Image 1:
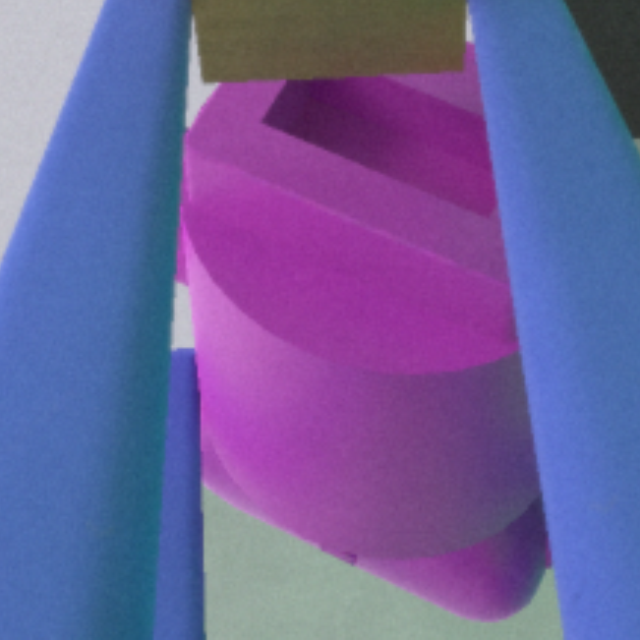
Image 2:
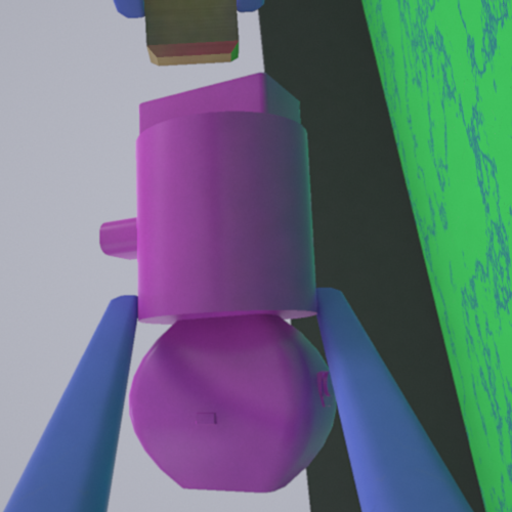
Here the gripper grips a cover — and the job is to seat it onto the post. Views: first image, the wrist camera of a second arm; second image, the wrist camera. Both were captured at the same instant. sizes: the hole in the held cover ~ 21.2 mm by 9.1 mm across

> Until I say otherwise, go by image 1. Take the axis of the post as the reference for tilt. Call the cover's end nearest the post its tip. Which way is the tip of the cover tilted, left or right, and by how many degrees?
Right, 2 degrees
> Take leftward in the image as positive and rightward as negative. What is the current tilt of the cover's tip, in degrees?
-2°
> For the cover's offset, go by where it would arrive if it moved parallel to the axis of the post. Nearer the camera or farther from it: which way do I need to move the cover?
Farther from it.
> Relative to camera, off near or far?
Near
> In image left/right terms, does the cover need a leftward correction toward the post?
Yes
